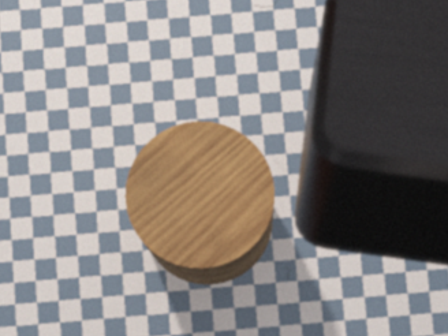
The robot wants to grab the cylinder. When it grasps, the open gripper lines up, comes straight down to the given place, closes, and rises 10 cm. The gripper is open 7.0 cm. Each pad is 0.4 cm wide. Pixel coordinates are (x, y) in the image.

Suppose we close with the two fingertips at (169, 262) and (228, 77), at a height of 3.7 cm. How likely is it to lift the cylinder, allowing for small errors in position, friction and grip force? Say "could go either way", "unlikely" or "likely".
could go either way
